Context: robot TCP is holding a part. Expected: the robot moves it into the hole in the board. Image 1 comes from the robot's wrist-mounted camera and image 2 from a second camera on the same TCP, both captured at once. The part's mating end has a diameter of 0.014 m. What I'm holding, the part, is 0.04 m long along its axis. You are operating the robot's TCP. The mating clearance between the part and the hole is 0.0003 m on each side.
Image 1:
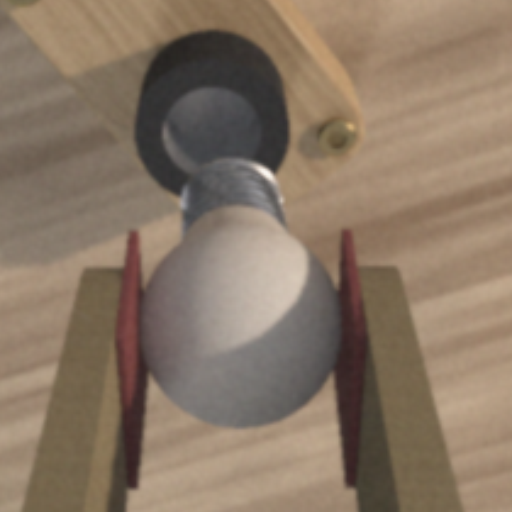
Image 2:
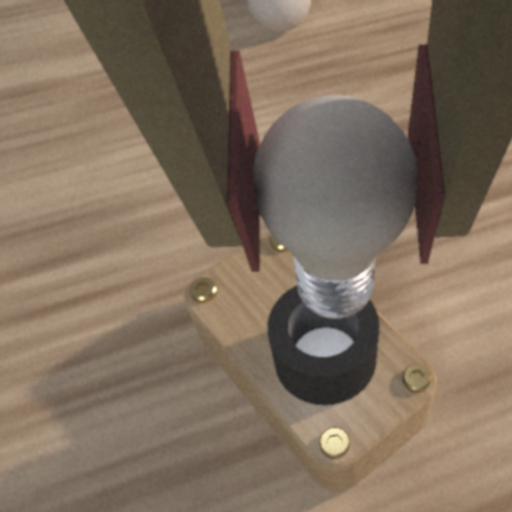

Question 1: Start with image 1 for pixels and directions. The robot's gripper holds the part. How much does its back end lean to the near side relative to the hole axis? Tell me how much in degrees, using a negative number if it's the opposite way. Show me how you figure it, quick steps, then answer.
If it were straight, the part would be seen about 25° from end-on
It's seen about 29° from end-on
Its back end leans 29 - 25 = 4° to the far side, so its leading end points to the near side
Answer: -4
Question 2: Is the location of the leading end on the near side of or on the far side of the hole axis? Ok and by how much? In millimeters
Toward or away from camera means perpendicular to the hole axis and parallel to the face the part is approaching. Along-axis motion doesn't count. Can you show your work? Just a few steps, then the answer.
Image 1: leading end at [231, 201], hole at [212, 134]
Image 2: leading end at [335, 286], hole at [323, 325]
Let g be the gap along the axis, d the offset away from image 1's camera, and s the offset to the right in image 1
s ≈ 2.6 mm
In image 1 it looks 9.1 mm out along the axis: 0.37 g + 0.93 d - 0.02 s = 9.1
In image 2 it looks 6.9 mm out along the axis: 0.5 g - 0.87 d - 0.02 s = 6.9
Solving: g = 18.3 mm, d = 2.5 mm
Answer: 2.5 mm to the far side
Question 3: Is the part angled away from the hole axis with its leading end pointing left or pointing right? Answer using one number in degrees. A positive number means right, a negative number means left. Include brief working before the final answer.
Leading end at [231, 201]
30 mm back along its center line: [241, 330]
If it were straight, that would be at [235, 316]
The difference has a component of 5.4 px right
At about 8.99 px/mm, that's 5.4 / 8.99 = 0.6 mm
Its back end leans asin(0.6 / 30) = 1° that way, so its leading end points left
Answer: -1
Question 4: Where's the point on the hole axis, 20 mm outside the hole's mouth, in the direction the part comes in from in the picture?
[212, 189]
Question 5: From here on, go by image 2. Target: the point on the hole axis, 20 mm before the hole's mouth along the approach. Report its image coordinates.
[319, 269]
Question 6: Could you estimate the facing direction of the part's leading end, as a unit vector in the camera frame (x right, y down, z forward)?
[-0.05, 0.43, 0.90]
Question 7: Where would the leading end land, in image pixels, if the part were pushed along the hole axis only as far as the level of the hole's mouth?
[336, 335]
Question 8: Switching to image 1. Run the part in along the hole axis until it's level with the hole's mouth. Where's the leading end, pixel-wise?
[230, 149]
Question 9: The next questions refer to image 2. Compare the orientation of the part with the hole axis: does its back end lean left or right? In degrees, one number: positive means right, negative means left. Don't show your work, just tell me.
1
